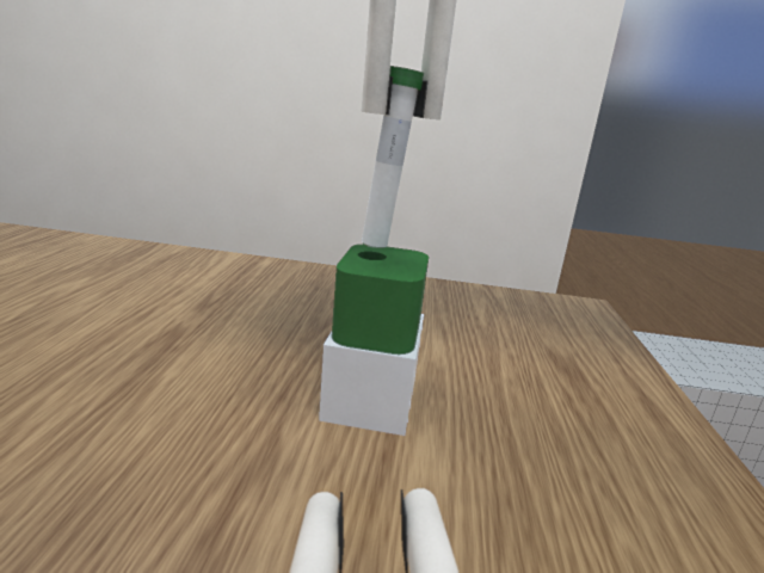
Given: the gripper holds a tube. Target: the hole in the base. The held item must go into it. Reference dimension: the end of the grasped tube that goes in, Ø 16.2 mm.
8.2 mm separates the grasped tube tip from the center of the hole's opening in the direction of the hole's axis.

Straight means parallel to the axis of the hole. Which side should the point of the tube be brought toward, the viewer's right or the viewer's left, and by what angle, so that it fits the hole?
The viewer's right, 5°
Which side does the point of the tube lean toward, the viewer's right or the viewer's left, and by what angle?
The viewer's left, 5°
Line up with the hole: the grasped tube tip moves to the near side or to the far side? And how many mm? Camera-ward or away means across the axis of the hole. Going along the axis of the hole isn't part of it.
Unclear from this view: somewhere between 2.0 mm to the near side and 10.0 mm to the far side. I'd look again from closer, or from another side.
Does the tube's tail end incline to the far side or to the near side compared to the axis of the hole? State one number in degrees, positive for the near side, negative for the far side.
-1
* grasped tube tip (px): x=374, y=244
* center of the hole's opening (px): x=372, y=255
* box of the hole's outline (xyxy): [357, 251, 386, 260]
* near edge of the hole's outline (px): x=371, y=260
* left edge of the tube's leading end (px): x=362, y=242
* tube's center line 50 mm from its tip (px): x=389, y=162
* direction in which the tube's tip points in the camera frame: [-0.18, 0.92, 0.34]
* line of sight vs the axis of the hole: 73 degrees
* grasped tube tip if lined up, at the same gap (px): x=373, y=243
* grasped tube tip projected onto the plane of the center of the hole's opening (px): x=373, y=257
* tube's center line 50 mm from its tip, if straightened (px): x=382, y=161
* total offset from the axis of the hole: 3.2 mm
